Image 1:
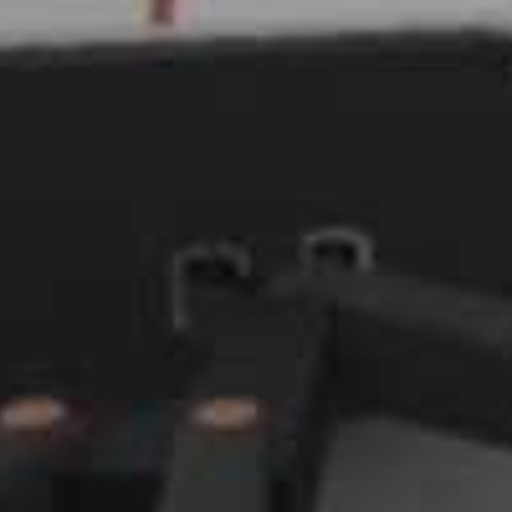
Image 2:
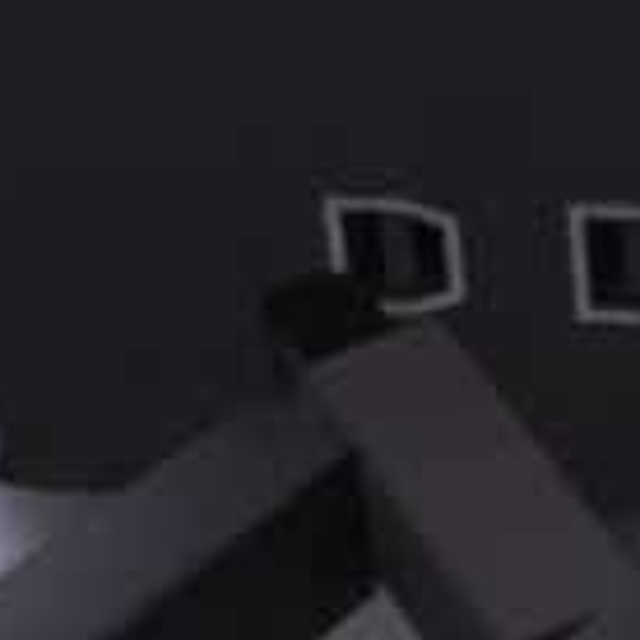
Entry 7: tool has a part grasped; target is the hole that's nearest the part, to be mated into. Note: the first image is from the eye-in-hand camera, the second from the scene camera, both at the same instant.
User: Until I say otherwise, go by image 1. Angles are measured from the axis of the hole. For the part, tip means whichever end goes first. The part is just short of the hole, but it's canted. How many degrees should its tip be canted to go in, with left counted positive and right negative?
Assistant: -35°
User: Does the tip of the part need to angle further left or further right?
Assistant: Further right
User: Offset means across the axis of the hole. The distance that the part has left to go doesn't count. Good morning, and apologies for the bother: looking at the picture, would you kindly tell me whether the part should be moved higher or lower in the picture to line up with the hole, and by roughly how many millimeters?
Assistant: Lower, by 2.2 mm
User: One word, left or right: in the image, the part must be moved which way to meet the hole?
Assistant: right
